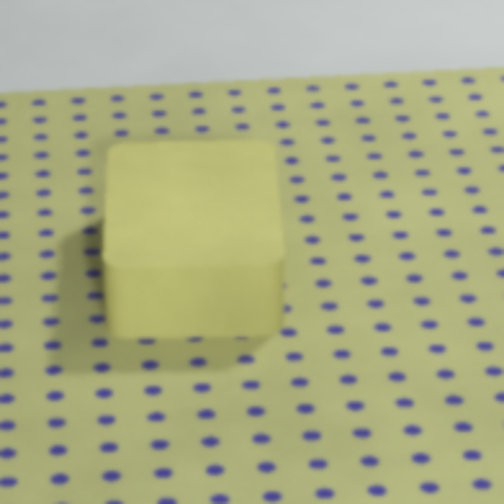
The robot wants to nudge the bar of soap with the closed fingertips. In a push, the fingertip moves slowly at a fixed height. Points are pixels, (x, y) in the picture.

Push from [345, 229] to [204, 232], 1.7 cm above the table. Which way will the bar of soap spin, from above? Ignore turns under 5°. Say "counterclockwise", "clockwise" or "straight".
clockwise
